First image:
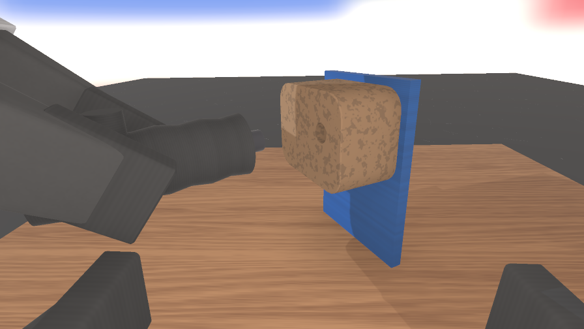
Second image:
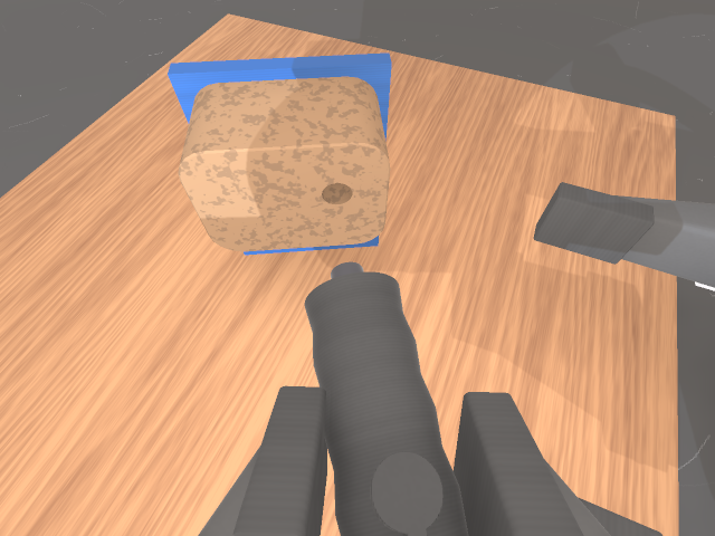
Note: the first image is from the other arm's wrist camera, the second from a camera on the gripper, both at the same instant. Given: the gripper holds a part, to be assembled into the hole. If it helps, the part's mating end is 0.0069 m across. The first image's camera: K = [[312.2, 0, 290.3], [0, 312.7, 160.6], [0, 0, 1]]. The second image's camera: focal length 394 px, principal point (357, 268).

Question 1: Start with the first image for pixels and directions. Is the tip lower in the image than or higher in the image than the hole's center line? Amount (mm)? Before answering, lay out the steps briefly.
Tip at (260, 140), hole at (320, 133)
Gap along the axis ≈ 22.8 mm
Pushed straight in, it lands at (321, 130)
Its miss has a component of 2.8 px toward the top of the picture
Scale that way ≈ 2.87 px/mm
Offset = 2.8 / 2.87 = 1.0 mm
=> Higher, 1.0 mm

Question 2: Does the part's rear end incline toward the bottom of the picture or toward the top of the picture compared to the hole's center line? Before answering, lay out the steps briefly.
Tip at (260, 140)
20 mm back along its center line: (198, 152)
If it were straight, that would be at (196, 150)
The difference has a component of 2.6 px toward the bottom of the picture
At about 3.45 px/mm, that's 2.6 / 3.45 = 0.8 mm
Its rear end leans asin(0.8 / 20) = 2° that way, so its tip points toward the top of the picture
=> Down

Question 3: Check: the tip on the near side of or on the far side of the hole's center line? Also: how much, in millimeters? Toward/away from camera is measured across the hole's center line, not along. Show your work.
The first image: tip at (260, 140), hole at (320, 133)
The second image: tip at (346, 271), hole at (337, 194)
Let g be the gap along the axis, d the offset away from the first image's camera, and s the offset downward in the first image
s ≈ -1.0 mm
In the first image it looks 19.3 mm out along the axis: 0.87 g + 0.5 d = 19.3
In the second image it looks 0.7 mm across the axis (right is positive): -0.95 d + 0.3 s = 0.7
Solving: g = 22.8 mm, d = -1.1 mm
=> Near side, 1.1 mm

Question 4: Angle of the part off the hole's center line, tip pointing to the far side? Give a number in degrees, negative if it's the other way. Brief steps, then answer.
Tip at (260, 140)
20 mm back along its center line: (198, 152)
If it were straight, that would be at (196, 150)
The difference has a component of 1.0 px to the near side
At about 0.47 px/mm, that's 1.0 / 0.47 = 2.1 mm
Its rear end leans asin(2.1 / 20) = 6° that way, so its tip points to the far side
=> 6
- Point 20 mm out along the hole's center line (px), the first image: (268, 141)
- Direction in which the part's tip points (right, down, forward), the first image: [0.84, -0.22, 0.50]
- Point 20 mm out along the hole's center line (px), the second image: (342, 263)
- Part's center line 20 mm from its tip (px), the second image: (367, 363)
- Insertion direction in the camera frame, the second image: [-0.08, -0.84, 0.54]
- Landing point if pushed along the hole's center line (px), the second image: (339, 190)
